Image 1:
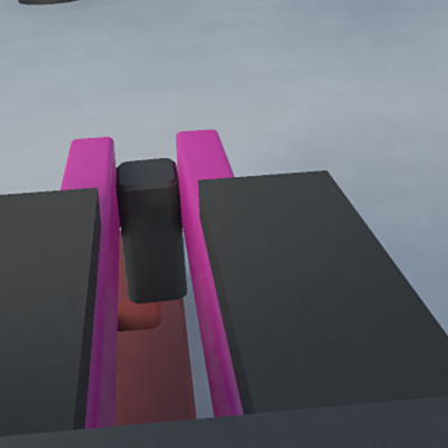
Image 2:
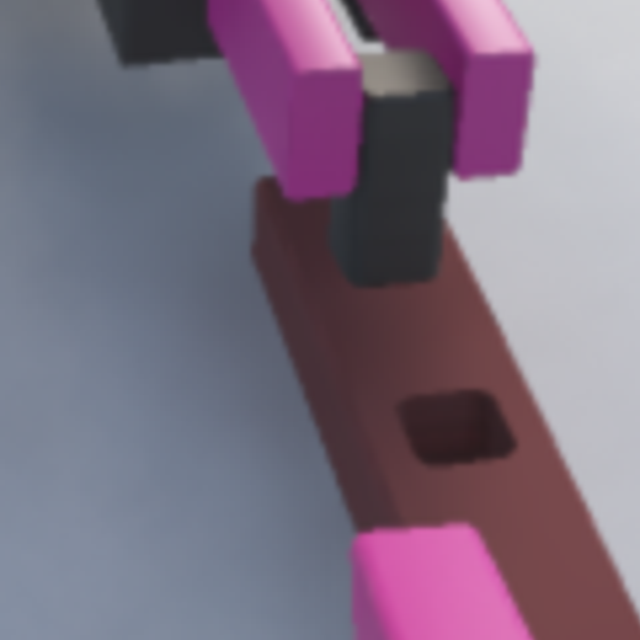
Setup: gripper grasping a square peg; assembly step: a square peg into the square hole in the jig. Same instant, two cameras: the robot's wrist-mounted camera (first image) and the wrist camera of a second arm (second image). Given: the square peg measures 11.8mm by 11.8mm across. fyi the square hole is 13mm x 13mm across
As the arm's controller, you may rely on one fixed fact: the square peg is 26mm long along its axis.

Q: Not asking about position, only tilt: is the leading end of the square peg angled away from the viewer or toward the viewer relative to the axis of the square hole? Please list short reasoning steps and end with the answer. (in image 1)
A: If it were straight, the square peg would be seen about 60° from end-on
It's seen about 55° from end-on
Its top leans 60 - 55 = 5° toward the viewer, so its leading end points away from the viewer
So: away
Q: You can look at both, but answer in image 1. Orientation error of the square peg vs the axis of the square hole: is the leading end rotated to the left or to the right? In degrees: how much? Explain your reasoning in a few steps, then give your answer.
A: Leading end at (157, 286)
20 mm back along its center line: (149, 200)
If it were straight, that would be at (151, 195)
The difference has a component of 2.5 px to the left
At about 5.15 px/mm, that's 2.5 / 5.15 = 0.5 mm
Its top leans asin(0.5 / 20) = 1° that way, so its leading end points to the right
So: 1 degree right
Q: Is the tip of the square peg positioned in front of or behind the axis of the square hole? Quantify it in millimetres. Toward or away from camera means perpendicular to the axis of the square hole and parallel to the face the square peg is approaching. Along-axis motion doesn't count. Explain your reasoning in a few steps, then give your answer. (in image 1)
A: Image 1: leading end at (157, 286), square hole at (132, 314)
Image 2: leading end at (383, 263), square hole at (456, 427)
Let g be the gap along the axis, d the offset away from image 1's camera, and s the offset to the right in image 1
s ≈ 5.8 mm
In image 1 it looks 4.9 mm out along the axis: 0.85 g + 0.53 d - 0.01 s = 4.9
In image 2 it looks 18.6 mm out along the axis: 0.75 g - 0.61 d - 0.27 s = 18.6
Solving: g = 15.0 mm, d = -14.7 mm
So: 14.7 mm in front
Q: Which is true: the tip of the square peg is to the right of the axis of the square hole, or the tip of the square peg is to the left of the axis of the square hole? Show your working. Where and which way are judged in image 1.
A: Leading end at (157, 286), square hole at (132, 314)
Gap along the axis ≈ 15.0 mm
Pushed straight in, it lands at (161, 350)
Its miss has a component of 26.7 px to the right
Scale that way ≈ 4.59 px/mm
Offset = 26.7 / 4.59 = 5.8 mm
So: right
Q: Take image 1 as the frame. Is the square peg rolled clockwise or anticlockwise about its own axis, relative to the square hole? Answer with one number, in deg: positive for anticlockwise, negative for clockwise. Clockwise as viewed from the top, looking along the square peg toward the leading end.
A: 1
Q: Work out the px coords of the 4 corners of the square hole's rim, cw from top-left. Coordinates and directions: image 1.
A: (104, 301), (160, 297), (161, 328), (102, 332)
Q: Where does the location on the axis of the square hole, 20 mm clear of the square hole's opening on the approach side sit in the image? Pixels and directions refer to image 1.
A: (125, 234)
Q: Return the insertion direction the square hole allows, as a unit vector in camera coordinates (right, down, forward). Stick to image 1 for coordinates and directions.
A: [0.05, 0.96, 0.28]
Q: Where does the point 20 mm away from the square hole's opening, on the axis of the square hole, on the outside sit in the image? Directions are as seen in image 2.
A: (472, 299)
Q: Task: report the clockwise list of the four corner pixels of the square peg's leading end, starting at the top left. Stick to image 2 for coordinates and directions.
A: (331, 245), (410, 237), (435, 281), (354, 290)
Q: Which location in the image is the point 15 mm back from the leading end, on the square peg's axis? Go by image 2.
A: (391, 156)
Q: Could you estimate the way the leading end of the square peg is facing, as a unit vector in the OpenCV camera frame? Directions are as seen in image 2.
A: [-0.04, 0.79, 0.61]
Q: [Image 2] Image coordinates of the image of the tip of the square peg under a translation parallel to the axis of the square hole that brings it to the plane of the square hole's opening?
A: (374, 357)
